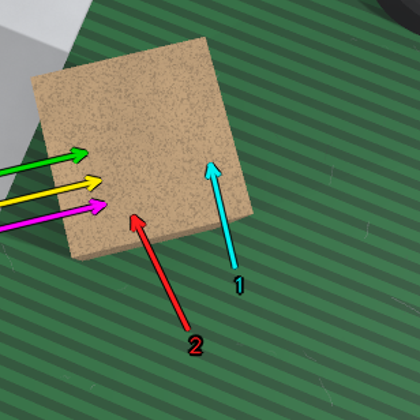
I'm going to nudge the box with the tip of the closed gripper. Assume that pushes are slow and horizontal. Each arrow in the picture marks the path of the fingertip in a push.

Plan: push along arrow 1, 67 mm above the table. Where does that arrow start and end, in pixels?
From (234, 267) to (210, 165)

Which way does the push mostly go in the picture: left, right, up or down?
up

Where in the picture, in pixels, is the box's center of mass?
(135, 163)

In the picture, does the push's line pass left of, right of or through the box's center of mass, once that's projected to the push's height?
Right of it

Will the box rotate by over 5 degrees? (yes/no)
yes
